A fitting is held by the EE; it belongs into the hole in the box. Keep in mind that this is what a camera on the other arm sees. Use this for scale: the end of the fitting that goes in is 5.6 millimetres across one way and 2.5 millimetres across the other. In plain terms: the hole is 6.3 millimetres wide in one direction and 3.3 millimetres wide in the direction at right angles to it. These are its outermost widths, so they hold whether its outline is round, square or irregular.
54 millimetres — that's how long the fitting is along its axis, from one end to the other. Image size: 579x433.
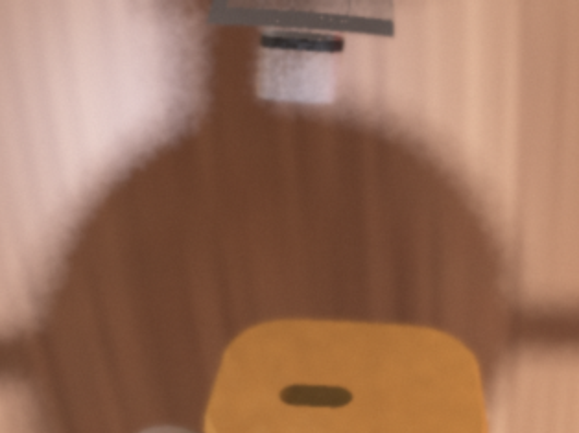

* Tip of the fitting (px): [296, 97]
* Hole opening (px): [315, 395]
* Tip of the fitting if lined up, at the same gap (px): [326, 97]
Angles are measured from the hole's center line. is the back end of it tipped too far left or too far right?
right
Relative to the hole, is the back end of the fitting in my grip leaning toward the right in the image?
Yes
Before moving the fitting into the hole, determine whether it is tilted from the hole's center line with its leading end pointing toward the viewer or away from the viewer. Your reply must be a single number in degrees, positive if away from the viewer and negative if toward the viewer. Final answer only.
2
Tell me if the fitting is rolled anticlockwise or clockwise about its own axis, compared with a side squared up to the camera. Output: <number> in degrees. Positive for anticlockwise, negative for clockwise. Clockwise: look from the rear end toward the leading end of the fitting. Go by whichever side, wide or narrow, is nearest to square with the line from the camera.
-4
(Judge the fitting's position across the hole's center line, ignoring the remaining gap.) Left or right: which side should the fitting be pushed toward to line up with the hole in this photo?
right
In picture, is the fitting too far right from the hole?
No
